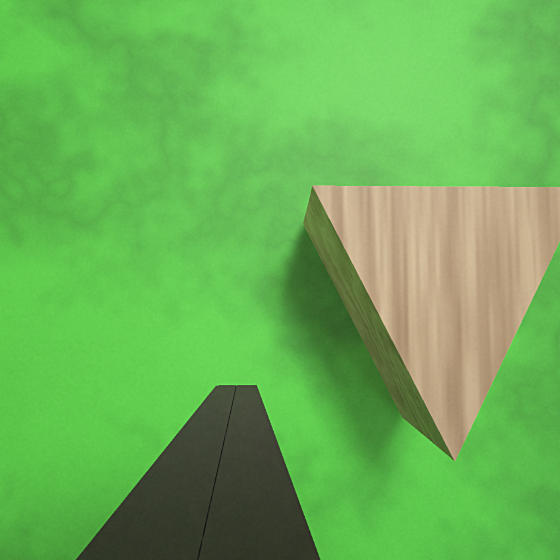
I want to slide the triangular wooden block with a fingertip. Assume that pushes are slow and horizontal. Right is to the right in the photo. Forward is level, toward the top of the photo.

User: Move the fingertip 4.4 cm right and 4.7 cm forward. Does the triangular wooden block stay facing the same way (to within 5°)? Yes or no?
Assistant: No
